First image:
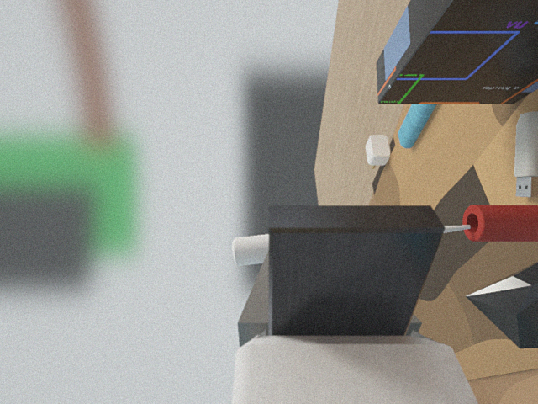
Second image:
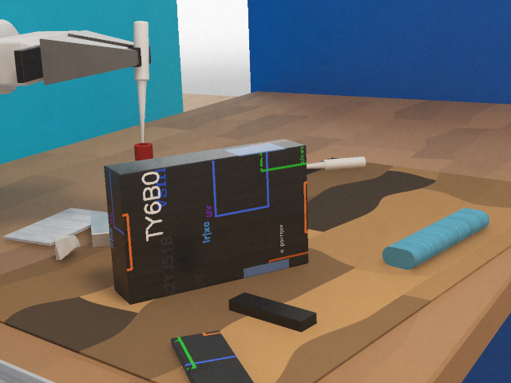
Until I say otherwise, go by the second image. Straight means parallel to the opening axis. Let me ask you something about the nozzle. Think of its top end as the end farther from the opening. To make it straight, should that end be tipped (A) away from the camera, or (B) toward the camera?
B
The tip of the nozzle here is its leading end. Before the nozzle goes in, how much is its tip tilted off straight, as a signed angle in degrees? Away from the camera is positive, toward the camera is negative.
-8°
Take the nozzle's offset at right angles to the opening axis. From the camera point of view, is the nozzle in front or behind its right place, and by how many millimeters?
Behind, 1.4 mm
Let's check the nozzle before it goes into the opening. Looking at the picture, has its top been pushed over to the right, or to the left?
Right
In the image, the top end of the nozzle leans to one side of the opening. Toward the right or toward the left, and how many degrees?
Toward the right, 3°
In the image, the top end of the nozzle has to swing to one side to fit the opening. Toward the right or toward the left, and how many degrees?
Toward the left, 3°
